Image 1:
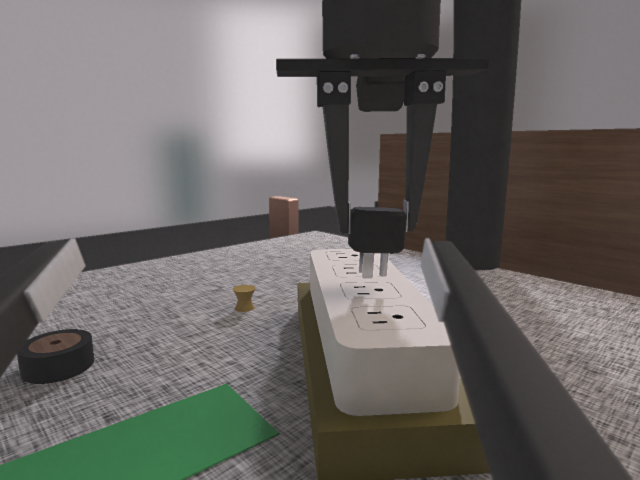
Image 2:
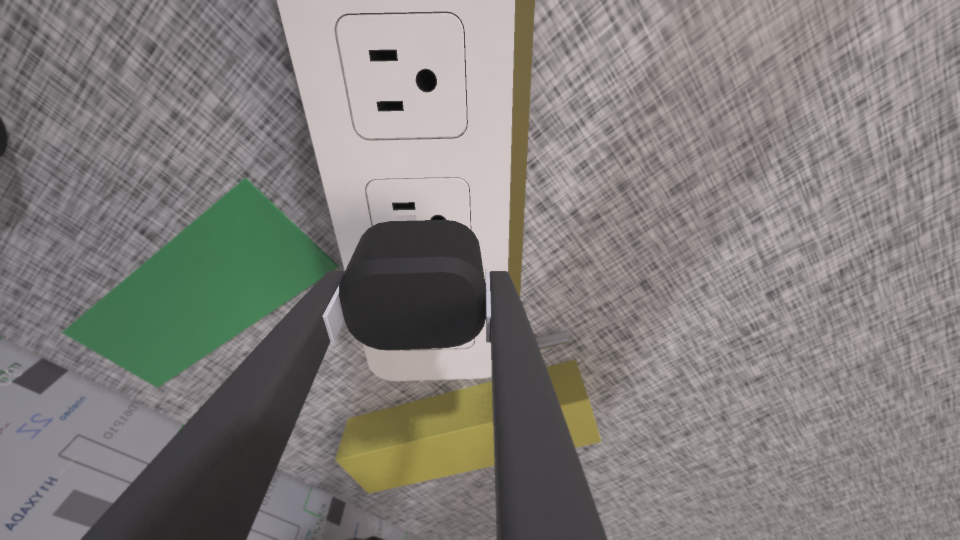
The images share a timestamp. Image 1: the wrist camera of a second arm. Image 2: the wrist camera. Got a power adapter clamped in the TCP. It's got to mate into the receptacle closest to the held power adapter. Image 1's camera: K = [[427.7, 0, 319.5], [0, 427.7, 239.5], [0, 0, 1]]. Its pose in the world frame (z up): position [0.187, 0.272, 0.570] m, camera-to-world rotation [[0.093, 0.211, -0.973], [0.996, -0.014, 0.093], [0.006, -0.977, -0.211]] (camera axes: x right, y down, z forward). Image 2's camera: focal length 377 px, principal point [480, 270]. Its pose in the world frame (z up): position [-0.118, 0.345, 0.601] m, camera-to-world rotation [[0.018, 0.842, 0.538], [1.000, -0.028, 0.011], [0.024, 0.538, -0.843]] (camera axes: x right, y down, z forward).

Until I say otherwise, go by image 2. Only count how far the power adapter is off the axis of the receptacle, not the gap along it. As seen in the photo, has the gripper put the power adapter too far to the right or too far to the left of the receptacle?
It has put it too far to the right.
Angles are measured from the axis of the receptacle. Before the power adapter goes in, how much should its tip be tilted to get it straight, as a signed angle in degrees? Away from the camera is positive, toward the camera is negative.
-3°
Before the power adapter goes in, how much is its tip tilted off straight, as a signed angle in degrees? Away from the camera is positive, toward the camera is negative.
+3°
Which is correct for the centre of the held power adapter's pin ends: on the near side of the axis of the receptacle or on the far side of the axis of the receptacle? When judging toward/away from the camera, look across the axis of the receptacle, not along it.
near side
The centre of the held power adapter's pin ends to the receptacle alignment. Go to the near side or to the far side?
far side
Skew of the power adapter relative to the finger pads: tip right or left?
left
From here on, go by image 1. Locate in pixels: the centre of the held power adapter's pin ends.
[373, 275]
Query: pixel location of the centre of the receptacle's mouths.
[369, 290]
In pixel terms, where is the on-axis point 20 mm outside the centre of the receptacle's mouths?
[370, 258]
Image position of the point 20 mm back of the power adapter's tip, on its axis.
[375, 243]
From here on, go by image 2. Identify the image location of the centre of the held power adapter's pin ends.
[424, 235]
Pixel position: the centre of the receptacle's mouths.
[421, 223]
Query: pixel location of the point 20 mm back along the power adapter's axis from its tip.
[420, 266]
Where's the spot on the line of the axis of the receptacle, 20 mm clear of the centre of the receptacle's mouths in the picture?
[413, 252]
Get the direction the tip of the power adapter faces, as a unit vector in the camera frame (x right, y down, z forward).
[-0.07, -0.51, 0.86]
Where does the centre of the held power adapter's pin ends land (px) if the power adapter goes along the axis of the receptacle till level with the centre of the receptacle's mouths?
[427, 222]
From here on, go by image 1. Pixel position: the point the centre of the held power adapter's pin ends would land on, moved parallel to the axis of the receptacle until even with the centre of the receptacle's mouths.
[373, 289]
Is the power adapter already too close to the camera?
No
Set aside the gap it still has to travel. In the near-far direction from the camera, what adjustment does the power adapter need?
Move it nearer the camera.
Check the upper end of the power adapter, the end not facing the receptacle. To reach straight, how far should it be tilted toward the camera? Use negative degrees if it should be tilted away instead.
2°
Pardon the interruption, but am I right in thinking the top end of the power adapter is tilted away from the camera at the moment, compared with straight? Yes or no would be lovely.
Yes
